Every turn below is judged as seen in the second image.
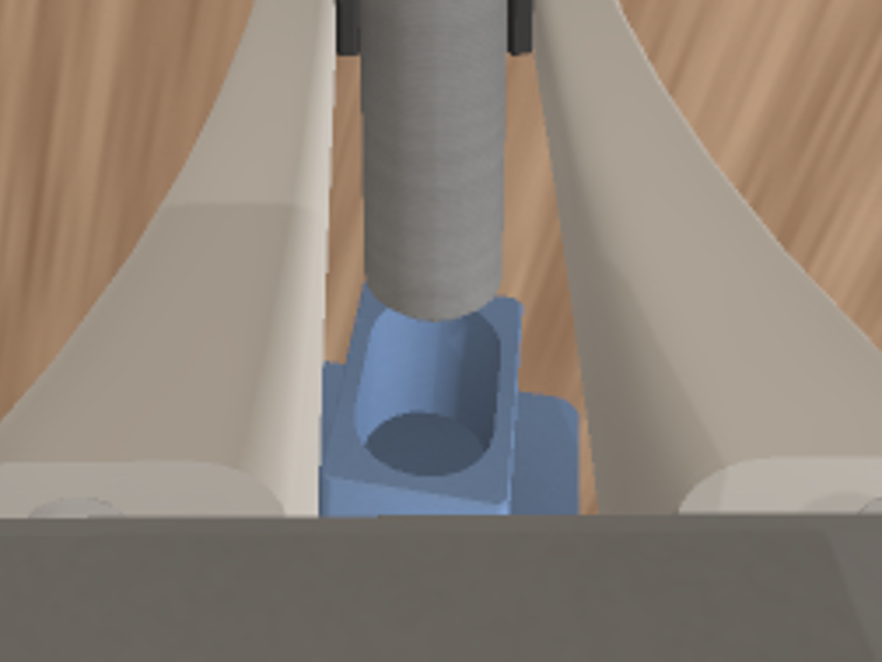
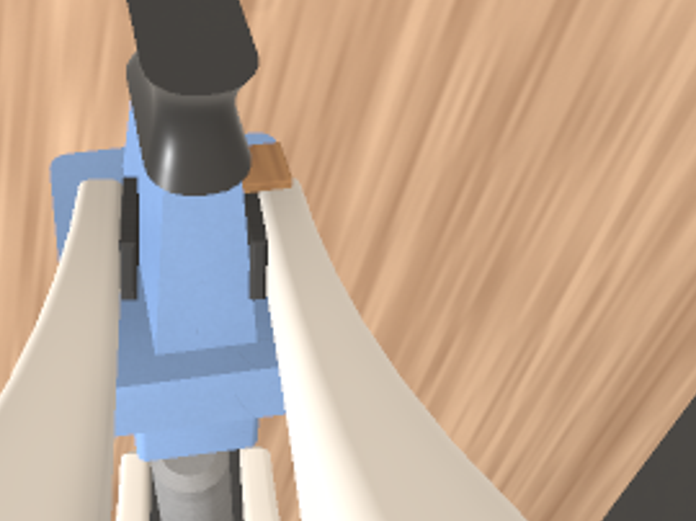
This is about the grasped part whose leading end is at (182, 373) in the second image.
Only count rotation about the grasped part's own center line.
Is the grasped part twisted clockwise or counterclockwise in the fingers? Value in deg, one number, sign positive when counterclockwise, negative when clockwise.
8.1

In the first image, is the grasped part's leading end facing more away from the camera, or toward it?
toward
